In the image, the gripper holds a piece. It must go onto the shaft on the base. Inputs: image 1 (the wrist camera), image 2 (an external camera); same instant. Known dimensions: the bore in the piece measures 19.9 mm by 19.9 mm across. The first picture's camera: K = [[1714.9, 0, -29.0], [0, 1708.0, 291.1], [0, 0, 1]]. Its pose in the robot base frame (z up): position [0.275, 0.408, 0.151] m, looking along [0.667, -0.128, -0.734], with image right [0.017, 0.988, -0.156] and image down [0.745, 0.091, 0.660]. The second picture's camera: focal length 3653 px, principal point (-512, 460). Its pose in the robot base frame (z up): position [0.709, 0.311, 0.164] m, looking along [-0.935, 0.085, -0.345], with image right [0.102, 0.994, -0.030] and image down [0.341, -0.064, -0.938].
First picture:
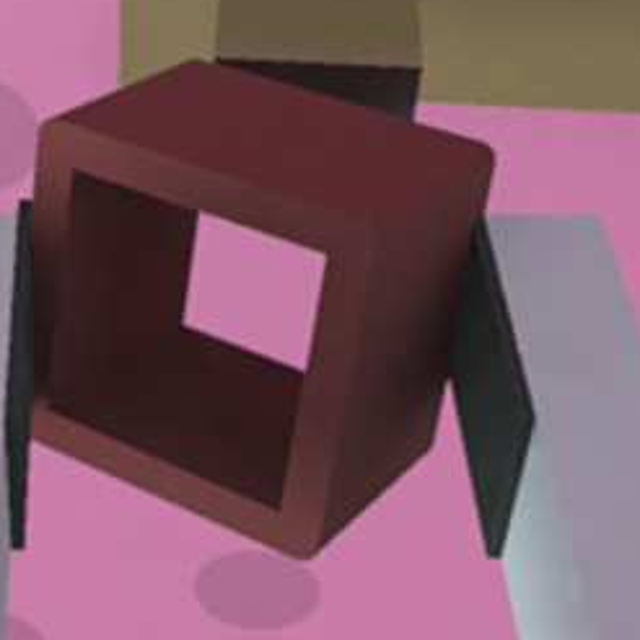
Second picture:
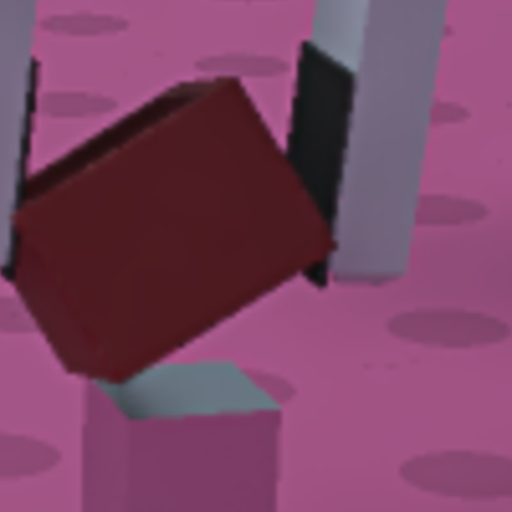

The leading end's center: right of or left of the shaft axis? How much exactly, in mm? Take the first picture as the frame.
0 mm
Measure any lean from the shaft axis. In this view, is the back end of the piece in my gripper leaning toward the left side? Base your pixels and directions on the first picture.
Yes
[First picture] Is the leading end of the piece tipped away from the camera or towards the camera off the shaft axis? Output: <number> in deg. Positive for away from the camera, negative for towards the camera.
+20
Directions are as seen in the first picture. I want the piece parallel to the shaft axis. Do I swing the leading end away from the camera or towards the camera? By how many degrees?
Towards, 20°
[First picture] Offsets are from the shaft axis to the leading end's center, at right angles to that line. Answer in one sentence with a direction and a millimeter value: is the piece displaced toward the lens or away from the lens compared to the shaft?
It is displaced 4 mm away from the lens.
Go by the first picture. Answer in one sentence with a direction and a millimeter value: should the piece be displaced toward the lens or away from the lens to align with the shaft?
It should be displaced 4 mm toward the lens.
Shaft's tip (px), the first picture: (308, 144)
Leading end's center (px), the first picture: (308, 253)
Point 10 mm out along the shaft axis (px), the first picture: (306, 222)
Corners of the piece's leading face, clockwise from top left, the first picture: (186, 53), (501, 145), (432, 457), (148, 344)
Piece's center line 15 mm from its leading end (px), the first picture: (210, 316)
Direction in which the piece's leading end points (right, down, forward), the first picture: [0.61, -0.32, 0.73]
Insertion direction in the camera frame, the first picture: [0.16, -0.66, 0.73]
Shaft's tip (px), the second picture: (181, 389)
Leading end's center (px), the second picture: (199, 312)
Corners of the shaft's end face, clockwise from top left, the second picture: (84, 370), (231, 359), (281, 408), (129, 420)
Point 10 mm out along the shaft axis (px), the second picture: (184, 297)
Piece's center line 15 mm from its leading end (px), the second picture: (123, 187)
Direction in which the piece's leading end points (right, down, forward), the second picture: [0.53, 0.84, 0.09]
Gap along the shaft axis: 9 mm
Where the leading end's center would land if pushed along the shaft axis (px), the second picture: (195, 400)
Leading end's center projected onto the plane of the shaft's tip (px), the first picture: (309, 180)
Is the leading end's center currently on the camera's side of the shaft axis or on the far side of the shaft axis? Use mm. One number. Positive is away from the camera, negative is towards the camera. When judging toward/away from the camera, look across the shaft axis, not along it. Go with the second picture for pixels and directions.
-3
